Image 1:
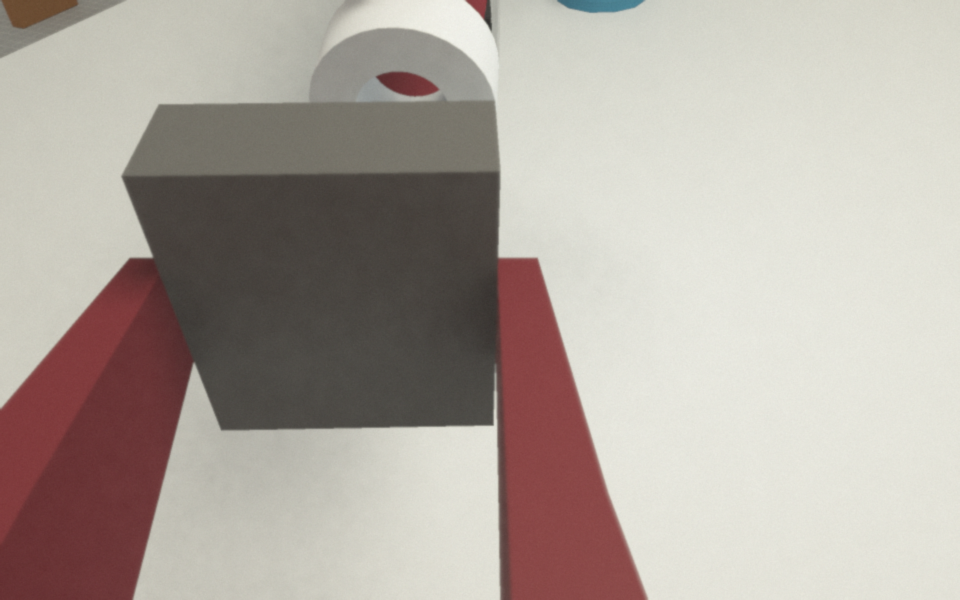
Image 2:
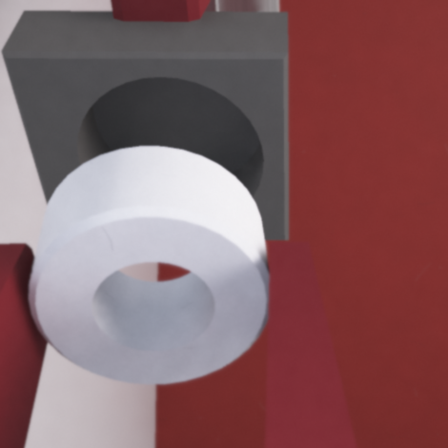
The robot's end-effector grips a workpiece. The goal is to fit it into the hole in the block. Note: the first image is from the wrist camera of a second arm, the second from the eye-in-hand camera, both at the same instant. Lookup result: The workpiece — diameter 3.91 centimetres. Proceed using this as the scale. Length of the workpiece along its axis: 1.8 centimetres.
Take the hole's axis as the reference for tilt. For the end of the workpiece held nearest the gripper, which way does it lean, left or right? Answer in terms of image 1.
right
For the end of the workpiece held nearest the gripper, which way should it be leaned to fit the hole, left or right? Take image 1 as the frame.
left
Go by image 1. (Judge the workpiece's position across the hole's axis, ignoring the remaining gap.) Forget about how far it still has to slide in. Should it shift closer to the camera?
No
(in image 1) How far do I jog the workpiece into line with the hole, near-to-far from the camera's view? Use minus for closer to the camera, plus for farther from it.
+3.4 mm
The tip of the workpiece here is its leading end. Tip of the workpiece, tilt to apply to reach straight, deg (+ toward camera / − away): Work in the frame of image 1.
7.2°
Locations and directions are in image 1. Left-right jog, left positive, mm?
7.9 mm
